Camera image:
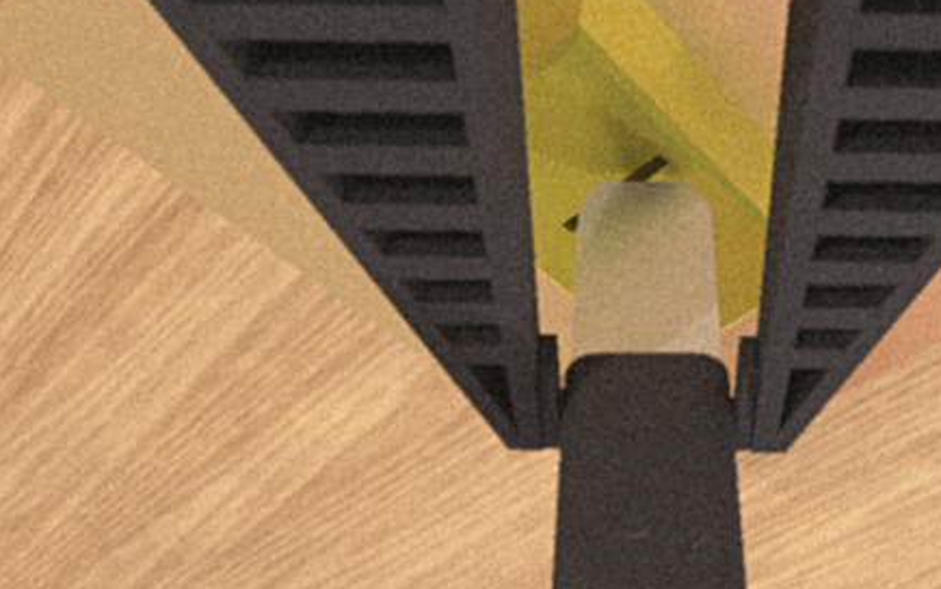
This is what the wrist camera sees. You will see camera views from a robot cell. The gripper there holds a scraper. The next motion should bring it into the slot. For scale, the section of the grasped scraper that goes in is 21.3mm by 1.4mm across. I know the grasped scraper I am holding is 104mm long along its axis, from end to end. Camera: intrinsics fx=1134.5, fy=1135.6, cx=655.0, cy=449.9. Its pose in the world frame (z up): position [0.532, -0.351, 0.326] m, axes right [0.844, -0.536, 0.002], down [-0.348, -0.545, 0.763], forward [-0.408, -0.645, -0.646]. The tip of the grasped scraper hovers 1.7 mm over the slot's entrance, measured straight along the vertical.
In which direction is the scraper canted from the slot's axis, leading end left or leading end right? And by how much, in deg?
left, 1°

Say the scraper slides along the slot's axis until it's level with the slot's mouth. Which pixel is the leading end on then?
(644, 176)

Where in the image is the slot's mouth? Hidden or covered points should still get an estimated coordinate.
(613, 196)

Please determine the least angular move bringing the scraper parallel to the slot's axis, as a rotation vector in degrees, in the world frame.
[1, -2, 0]

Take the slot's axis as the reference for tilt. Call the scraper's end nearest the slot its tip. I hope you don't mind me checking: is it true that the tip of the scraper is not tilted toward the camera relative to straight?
Yes

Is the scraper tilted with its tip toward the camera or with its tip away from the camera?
It's tilted 2° with its tip away from the camera.

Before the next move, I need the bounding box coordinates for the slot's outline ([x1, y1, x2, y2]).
[560, 155, 669, 234]

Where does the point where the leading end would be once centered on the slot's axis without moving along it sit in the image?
(613, 202)

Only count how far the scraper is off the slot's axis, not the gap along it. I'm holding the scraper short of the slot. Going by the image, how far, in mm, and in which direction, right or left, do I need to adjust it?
5.2 mm, left

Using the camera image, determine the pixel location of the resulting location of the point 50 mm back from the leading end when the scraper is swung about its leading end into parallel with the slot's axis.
(643, 403)

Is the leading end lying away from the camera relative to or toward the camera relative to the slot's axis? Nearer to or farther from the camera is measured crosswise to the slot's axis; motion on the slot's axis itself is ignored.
toward

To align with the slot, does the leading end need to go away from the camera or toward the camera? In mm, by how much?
away, 4.1 mm

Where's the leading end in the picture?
(644, 183)

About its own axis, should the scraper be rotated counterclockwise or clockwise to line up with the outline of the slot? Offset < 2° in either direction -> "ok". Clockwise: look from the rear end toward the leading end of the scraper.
counterclockwise

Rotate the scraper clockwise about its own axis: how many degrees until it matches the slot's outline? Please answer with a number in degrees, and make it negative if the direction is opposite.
-41

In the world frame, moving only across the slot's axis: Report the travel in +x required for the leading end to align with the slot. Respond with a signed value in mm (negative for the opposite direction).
-6.6
